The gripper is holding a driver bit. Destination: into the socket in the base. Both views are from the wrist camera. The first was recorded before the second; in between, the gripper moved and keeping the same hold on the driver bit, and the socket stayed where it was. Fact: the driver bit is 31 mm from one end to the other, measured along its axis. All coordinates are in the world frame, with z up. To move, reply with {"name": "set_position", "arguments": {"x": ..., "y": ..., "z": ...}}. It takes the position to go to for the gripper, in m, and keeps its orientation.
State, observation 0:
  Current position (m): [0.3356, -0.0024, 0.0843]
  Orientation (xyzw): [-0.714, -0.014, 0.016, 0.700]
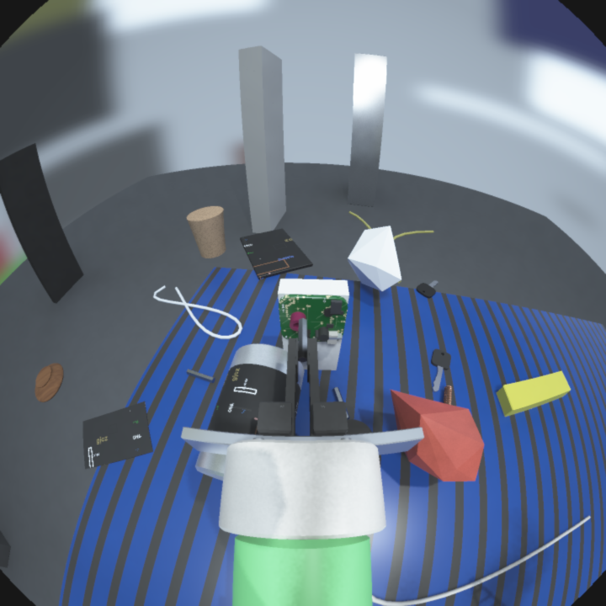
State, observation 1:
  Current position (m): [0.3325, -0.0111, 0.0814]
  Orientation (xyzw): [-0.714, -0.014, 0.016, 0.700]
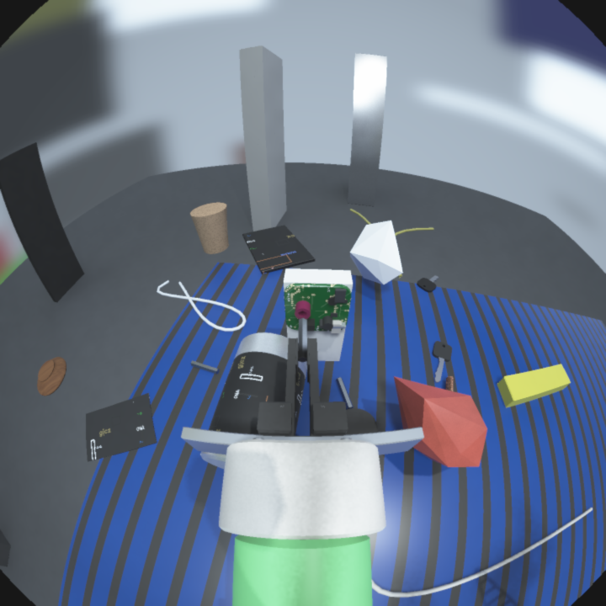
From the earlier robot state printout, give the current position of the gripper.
[0.3325, -0.0111, 0.0814]

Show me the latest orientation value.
[-0.714, -0.014, 0.016, 0.700]
